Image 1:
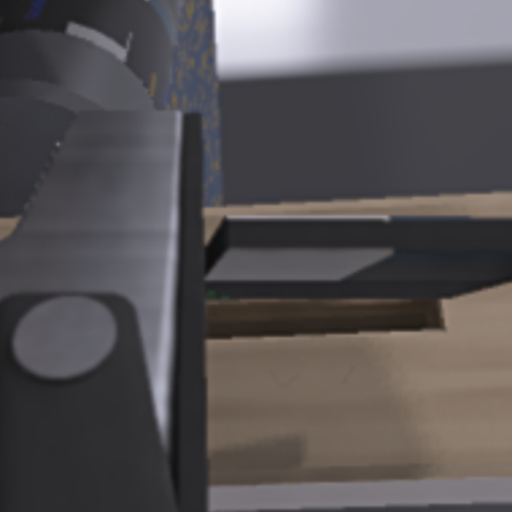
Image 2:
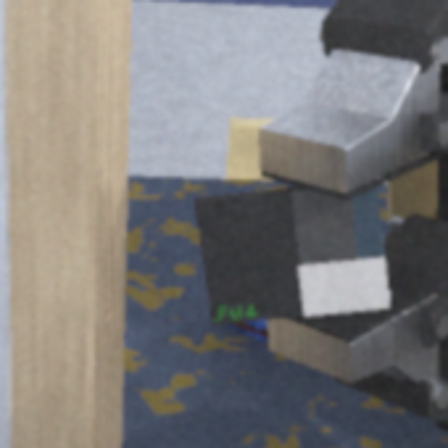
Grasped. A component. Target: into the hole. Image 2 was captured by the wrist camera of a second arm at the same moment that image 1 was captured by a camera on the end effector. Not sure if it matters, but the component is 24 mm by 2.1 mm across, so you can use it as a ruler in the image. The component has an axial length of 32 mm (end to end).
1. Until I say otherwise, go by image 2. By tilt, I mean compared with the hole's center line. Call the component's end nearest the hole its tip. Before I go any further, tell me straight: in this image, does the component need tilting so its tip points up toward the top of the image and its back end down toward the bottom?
Yes
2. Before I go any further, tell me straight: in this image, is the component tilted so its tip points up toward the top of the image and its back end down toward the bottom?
No
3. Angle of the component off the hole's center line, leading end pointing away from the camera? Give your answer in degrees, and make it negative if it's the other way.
0
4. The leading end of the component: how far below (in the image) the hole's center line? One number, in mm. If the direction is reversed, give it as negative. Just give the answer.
0
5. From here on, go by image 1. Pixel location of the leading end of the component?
(319, 286)
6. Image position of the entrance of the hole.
(318, 316)
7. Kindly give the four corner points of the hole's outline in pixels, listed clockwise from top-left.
(199, 304), (436, 293), (442, 329), (200, 339)
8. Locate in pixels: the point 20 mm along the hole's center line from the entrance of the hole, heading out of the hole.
(320, 279)
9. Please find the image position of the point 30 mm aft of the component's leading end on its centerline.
(416, 239)
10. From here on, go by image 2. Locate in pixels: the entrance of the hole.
(110, 252)
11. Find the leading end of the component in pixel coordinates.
(203, 262)
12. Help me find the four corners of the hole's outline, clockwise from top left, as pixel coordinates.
(114, 183), (111, 311), (107, 320), (109, 190)
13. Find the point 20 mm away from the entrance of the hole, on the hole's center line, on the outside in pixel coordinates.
(221, 264)
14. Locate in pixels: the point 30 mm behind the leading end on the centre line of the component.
(372, 245)
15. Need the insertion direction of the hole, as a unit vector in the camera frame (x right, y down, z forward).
[-0.99, -0.09, 0.07]
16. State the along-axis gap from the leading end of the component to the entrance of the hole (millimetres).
17 mm
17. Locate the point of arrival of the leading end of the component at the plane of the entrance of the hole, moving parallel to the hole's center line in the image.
(110, 252)
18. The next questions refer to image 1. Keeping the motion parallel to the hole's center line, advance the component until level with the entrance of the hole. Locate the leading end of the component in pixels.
(318, 316)
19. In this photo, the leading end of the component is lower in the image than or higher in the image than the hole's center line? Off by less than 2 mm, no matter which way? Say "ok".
ok
